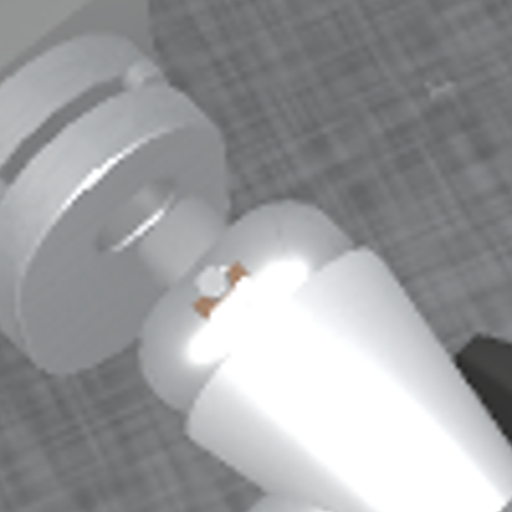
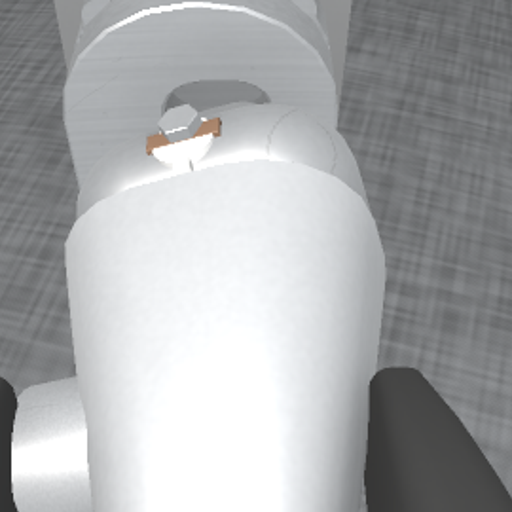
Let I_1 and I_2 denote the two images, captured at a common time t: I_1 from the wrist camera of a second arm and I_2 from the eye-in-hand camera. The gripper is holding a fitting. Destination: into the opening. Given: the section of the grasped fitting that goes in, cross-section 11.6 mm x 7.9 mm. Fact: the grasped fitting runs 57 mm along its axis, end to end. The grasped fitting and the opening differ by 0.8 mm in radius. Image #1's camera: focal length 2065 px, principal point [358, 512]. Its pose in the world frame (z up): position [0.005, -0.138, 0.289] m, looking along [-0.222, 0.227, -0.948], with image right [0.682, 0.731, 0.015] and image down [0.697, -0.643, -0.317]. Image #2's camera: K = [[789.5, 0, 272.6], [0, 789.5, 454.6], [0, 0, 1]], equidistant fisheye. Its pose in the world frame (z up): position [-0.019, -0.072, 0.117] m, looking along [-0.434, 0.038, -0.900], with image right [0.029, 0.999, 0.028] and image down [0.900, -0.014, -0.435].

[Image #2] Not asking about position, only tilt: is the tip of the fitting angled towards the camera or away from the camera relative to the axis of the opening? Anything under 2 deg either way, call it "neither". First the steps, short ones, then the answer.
Tip at [228, 128]
30 mm back along its center line: [227, 329]
If it were straight, that would be at [227, 329]
The difference has a component of 0.0 px away from the camera
At about 5.83 px/mm, that's 0.0 / 5.83 = 0.0 mm
Its back end leans asin(0.0 / 30) = 0° that way
Answer: neither
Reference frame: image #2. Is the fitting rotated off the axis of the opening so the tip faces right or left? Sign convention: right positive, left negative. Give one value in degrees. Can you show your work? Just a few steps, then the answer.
Tip at [228, 128]
30 mm back along its center line: [227, 329]
If it were straight, that would be at [227, 329]
The difference has a component of 0.3 px left
At about 10.22 px/mm, that's 0.3 / 10.22 = 0.0 mm
Its back end leans asin(0.0 / 30) = 0° that way
Answer: 0
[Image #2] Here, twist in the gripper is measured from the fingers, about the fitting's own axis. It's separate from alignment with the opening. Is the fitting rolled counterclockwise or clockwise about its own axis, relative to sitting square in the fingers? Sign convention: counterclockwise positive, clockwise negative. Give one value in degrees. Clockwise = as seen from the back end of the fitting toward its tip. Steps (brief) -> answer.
Across its tip, its midline runs from [186, 139] to [272, 118]
Square in the fingers, that would run from [183, 129] to [273, 128]
So it's rolled about 18° counterclockwise
Answer: 18
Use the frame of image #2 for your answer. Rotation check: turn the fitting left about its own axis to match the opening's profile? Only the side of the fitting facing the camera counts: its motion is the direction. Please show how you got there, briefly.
Across its tip, its midline runs from [186, 139] to [272, 118]
Matched to the opening, that would run from [183, 129] to [273, 128]
So it's rolled about 18° left
Answer: no
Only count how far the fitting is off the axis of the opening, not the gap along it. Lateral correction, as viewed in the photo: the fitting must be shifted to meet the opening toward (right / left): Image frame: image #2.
Left
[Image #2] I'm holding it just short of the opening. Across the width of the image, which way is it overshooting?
To the right.
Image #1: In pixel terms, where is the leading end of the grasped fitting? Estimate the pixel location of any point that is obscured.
[167, 227]
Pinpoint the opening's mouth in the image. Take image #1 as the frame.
[136, 215]
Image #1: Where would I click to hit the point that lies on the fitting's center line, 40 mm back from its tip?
[384, 447]
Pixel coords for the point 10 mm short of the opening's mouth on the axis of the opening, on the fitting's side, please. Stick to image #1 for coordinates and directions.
[188, 268]
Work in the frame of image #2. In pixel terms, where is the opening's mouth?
[217, 113]
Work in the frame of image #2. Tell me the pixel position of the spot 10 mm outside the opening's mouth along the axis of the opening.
[215, 166]
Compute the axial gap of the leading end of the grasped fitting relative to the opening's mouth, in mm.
4.4 mm
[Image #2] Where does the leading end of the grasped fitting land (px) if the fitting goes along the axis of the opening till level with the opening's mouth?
[229, 106]
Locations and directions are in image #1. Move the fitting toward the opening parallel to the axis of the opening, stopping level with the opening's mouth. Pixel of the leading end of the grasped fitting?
[144, 204]
